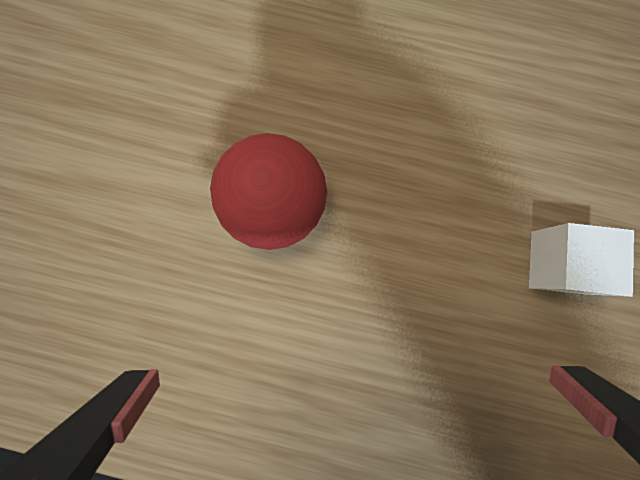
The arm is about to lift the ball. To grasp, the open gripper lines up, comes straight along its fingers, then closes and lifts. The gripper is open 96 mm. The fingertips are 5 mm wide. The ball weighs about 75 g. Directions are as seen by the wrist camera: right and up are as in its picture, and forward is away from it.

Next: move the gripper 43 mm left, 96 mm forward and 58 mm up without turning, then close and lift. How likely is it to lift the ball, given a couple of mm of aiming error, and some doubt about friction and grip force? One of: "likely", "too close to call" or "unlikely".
too close to call

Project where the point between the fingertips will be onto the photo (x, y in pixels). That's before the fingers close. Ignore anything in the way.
(250, 189)

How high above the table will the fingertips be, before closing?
50 mm
